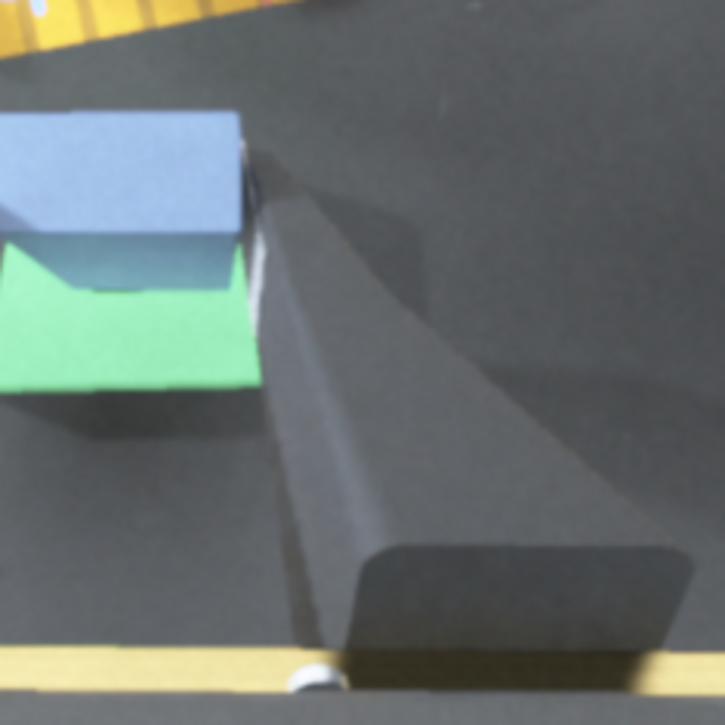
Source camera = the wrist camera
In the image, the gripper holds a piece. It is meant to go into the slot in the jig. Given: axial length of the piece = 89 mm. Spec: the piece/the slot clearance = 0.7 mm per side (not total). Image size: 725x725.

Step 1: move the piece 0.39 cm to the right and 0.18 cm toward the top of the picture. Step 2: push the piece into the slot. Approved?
Not yet. Swing the piece's top 5° to the right and 3° toward the bottom of the picture, pivoting on its tip. Then make that move, and push it straight in.
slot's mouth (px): x=162, y=254
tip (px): x=151, y=251
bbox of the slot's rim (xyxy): [88, 215, 237, 293]
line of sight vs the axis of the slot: 5°
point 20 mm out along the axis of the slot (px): x=165, y=247
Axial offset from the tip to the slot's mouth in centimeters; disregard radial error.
Unclear from nearly end-on: probably 1.10 to 3.90 cm. A side view would help.
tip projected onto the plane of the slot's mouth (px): x=147, y=260
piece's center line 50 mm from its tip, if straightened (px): x=159, y=229
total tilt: 6°
